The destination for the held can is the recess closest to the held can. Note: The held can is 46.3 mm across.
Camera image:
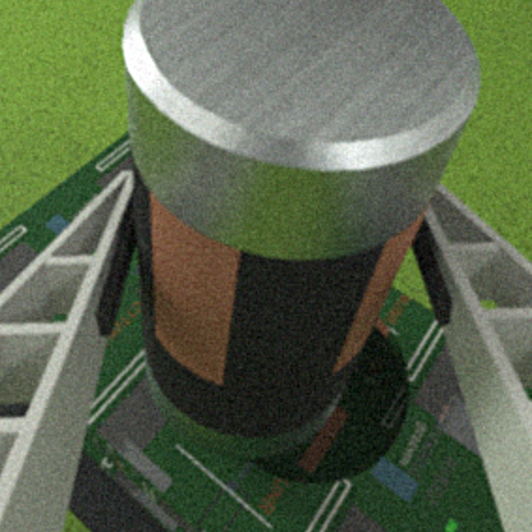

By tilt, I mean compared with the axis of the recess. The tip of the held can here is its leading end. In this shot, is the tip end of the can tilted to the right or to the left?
It's tilted to the left.
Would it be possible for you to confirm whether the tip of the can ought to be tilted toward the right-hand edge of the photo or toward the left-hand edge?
It ought to be tilted toward the right-hand edge.
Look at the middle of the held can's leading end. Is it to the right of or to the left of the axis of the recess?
Left
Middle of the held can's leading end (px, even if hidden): [245, 355]
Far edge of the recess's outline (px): [315, 285]
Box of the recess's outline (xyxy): [208, 285, 409, 484]
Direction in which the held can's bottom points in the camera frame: [-0.10, 0.70, 0.71]
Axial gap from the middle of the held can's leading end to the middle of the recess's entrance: 8.0 mm
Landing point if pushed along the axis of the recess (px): [245, 370]
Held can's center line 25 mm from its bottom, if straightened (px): [247, 301]
